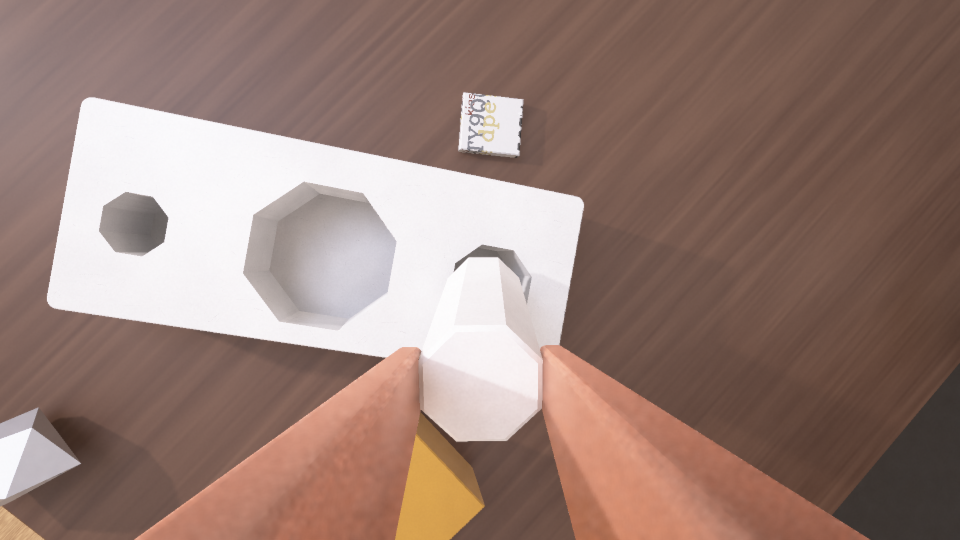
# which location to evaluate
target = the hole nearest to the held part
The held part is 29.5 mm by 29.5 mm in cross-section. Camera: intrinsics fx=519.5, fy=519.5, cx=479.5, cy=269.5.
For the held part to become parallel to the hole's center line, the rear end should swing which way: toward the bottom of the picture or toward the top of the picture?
up

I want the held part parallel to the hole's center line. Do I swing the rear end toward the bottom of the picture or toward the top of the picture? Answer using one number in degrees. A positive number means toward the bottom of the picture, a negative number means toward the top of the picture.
-10

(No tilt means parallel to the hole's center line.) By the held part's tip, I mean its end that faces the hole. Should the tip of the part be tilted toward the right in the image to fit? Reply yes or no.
no

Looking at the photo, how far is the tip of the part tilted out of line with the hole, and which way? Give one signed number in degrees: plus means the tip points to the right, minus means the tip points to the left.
9°

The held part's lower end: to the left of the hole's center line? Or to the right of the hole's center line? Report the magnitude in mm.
left, 4.0 mm

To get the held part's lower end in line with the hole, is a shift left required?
no

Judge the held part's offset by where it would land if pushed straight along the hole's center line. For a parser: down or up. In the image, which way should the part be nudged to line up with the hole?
up

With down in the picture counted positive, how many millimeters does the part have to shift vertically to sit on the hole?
-2.0 mm
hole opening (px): (491, 286)
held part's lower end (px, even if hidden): (483, 291)
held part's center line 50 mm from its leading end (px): (482, 327)
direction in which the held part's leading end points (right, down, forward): [0.01, -0.19, 0.98]
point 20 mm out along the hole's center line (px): (499, 289)
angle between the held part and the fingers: 5°

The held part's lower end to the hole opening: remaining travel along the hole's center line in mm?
Can't tell exactly when looking along the axis: about 0 to 22 mm. A side view would settle it.
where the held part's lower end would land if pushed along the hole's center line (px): (481, 290)
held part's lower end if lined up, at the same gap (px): (493, 286)
